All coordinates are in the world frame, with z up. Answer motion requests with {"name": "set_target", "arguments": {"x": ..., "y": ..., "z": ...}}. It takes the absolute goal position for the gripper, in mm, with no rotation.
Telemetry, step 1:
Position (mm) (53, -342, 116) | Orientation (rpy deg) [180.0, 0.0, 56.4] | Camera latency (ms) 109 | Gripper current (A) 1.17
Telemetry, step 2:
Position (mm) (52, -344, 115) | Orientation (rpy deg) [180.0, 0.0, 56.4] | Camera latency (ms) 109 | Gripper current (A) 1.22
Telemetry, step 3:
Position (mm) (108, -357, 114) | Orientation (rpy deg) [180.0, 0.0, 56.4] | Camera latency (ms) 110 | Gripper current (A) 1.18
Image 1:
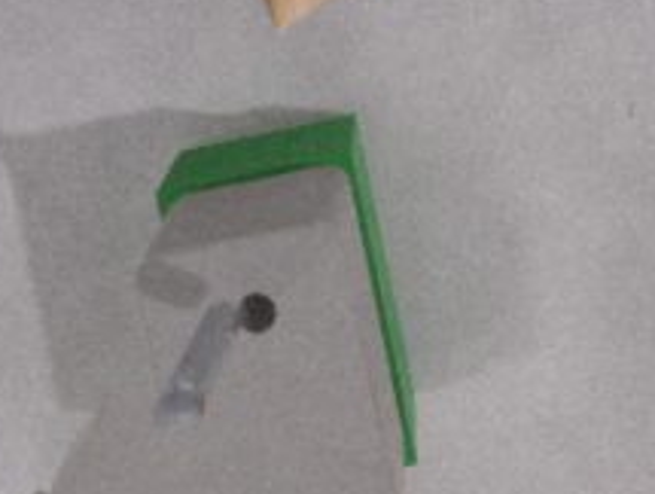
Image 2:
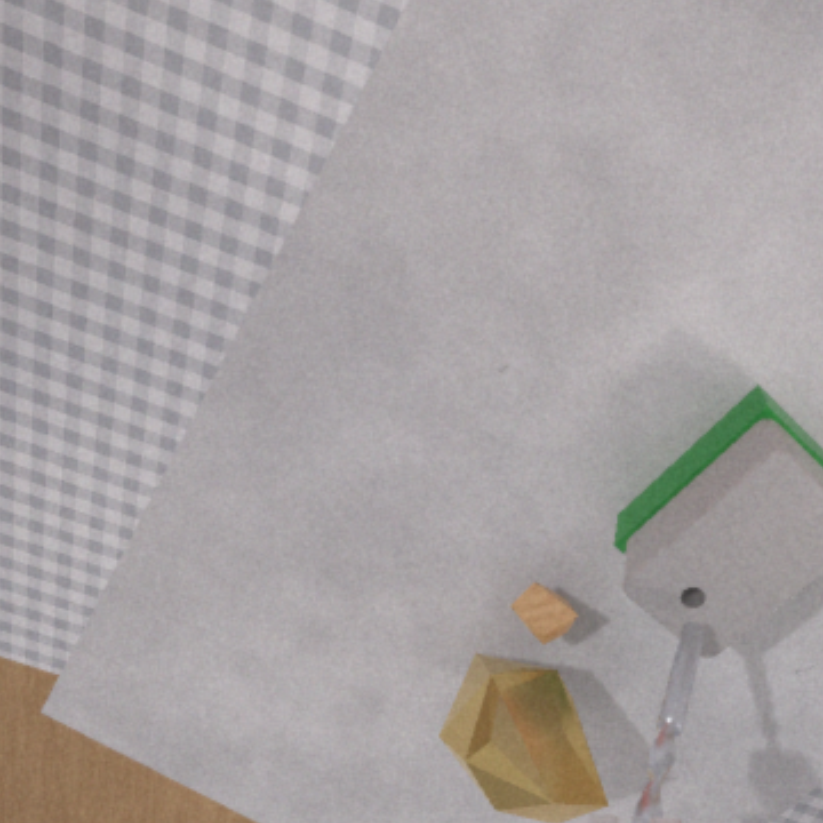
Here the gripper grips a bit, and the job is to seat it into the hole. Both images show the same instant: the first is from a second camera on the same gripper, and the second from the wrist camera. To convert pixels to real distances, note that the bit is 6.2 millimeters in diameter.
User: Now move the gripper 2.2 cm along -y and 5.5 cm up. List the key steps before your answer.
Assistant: Now at (108, -357, 114)
Move by (0, -22, 55)
x: 108 + 0 = 108
y: -357 - 22 = -379
z: 114 + 55 = 169
Answer: {"name": "set_target", "arguments": {"x": 108, "y": -379, "z": 169}}
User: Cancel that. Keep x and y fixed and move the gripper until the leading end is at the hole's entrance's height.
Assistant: {"name": "set_target", "arguments": {"x": 108, "y": -357, "z": 107}}
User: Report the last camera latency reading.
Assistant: 110 ms
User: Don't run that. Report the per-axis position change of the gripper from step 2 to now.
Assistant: (56, -13, -1)
